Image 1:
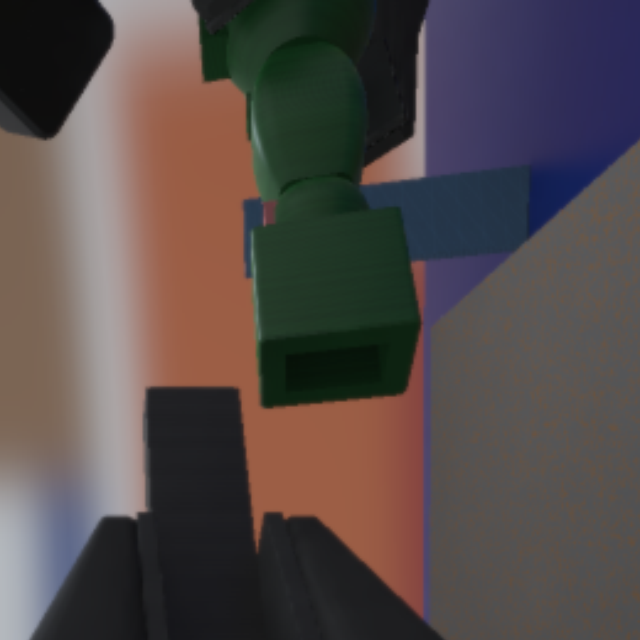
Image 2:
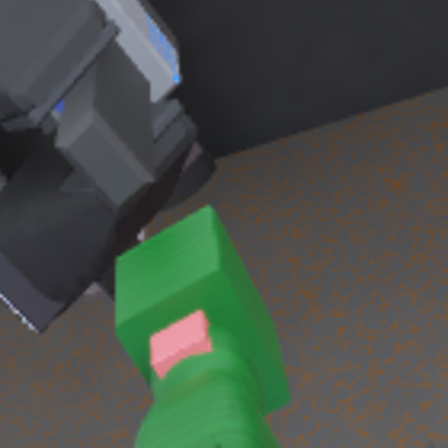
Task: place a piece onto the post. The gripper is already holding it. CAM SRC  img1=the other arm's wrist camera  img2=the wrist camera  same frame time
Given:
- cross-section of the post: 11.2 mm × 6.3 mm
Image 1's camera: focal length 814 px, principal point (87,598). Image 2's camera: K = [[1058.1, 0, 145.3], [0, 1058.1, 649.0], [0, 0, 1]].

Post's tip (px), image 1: (189,398)
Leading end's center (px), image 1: (335,368)
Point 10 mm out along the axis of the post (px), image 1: (184,336)
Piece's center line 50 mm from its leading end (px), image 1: (303,105)
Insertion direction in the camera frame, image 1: [0.00, 0.90, -0.44]
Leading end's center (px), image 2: (196,294)
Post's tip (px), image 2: (105,166)
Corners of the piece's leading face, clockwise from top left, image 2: (112,259), (210,202), (276,327), (184,376)
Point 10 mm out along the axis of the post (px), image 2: (103,193)
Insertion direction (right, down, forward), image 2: [-0.01, -0.65, 0.76]
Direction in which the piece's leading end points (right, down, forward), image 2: [-0.02, -0.68, 0.73]
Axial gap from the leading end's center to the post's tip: 4 mm
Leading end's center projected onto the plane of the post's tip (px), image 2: (195,283)
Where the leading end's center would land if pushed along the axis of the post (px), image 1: (339,392)
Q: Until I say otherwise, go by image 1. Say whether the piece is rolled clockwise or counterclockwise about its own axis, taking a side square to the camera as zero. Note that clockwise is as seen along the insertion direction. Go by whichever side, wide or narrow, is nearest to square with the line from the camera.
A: Counterclockwise
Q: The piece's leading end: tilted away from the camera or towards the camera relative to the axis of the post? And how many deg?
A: Away, 0.7 degrees
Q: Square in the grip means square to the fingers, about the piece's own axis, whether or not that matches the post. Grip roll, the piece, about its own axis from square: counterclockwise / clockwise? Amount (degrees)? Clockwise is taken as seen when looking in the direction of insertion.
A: Counterclockwise, 30.1 degrees
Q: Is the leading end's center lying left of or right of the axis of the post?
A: Right
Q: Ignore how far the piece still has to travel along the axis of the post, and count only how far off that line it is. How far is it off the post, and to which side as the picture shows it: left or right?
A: 18 mm to the right
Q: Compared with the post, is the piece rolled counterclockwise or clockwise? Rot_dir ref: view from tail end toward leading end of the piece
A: Clockwise
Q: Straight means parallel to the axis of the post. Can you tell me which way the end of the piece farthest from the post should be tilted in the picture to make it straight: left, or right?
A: Left
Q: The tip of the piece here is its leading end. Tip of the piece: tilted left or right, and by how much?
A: Left by 2.2°
